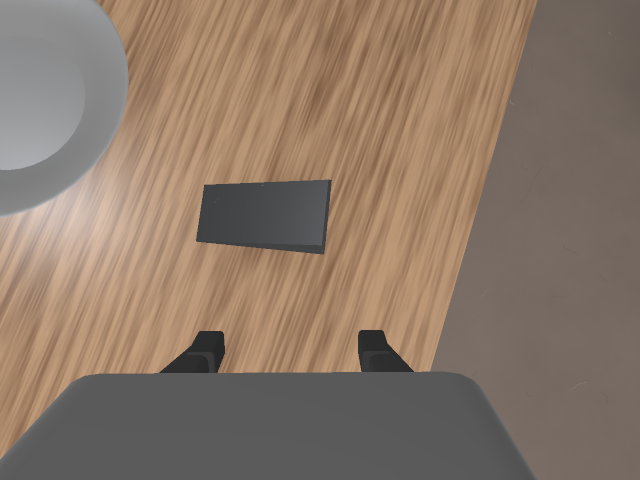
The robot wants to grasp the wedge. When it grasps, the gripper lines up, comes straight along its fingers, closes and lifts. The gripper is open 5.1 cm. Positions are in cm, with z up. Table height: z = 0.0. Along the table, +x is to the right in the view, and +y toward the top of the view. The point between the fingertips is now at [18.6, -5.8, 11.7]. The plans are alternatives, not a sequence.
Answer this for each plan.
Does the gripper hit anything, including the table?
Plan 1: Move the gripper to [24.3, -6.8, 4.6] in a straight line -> No.
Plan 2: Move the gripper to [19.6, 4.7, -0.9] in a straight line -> Yes.
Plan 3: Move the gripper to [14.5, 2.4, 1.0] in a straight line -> Yes.
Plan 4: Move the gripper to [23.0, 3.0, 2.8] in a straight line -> Yes.
